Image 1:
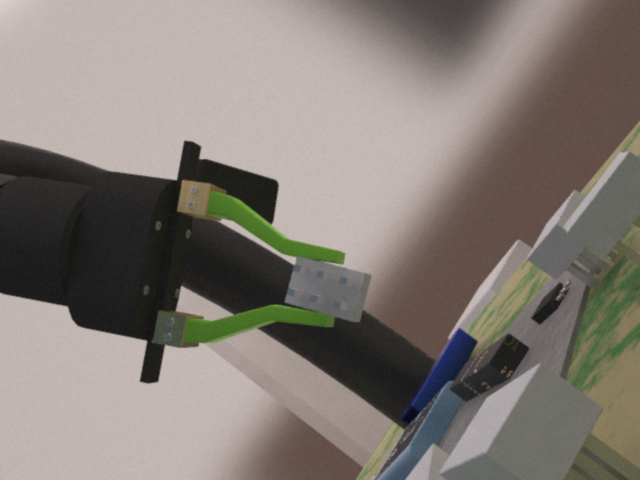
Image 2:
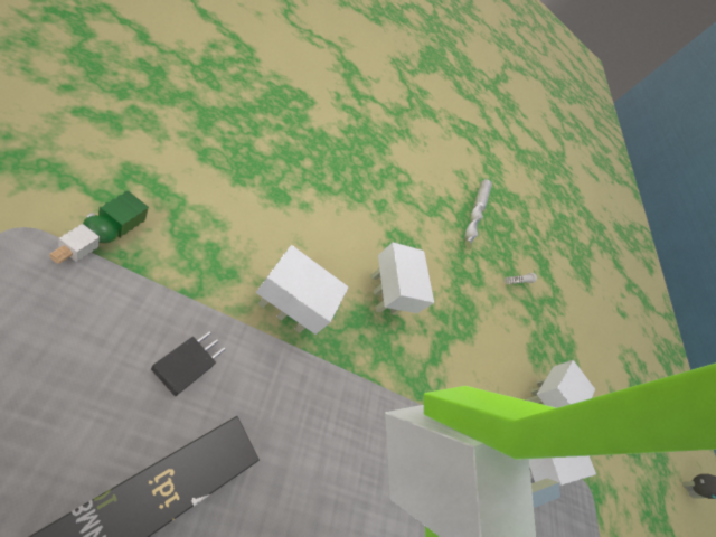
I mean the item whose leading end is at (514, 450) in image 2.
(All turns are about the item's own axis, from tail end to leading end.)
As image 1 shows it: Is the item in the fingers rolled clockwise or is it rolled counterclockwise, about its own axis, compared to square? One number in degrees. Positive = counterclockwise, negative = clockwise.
-5.3
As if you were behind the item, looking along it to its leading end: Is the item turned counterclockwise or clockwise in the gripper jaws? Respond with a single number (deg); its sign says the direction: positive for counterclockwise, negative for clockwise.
5.3
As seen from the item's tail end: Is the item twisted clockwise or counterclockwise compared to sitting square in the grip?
Counterclockwise
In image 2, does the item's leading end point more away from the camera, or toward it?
Away
